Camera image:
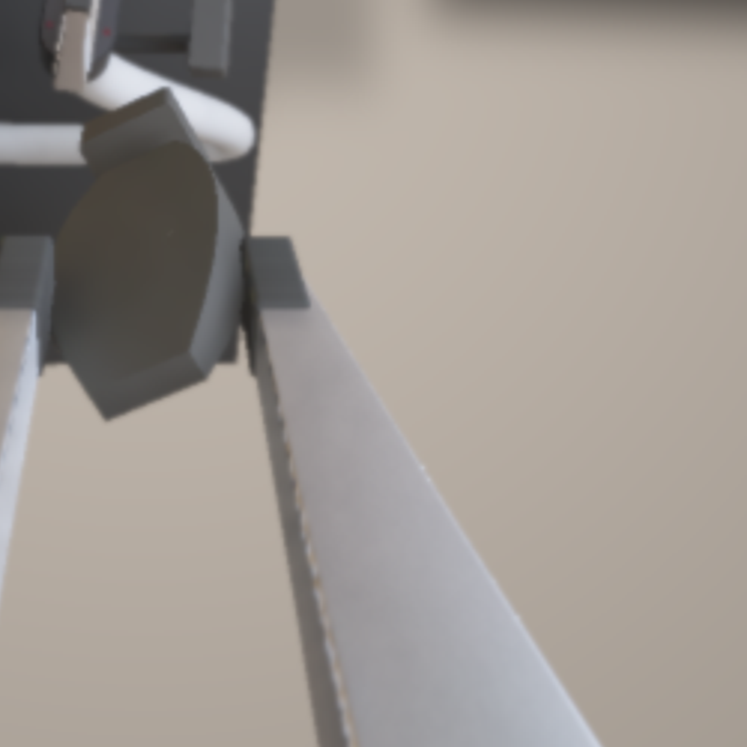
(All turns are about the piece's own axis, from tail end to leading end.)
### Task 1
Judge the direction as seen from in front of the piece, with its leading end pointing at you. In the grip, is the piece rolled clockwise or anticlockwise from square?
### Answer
Clockwise
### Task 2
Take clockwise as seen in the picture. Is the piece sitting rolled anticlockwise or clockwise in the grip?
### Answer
Anticlockwise
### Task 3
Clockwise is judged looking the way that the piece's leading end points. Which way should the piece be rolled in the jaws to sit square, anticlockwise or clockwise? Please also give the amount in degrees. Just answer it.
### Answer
Clockwise, 27°
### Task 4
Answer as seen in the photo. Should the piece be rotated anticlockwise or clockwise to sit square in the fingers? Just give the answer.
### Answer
Clockwise
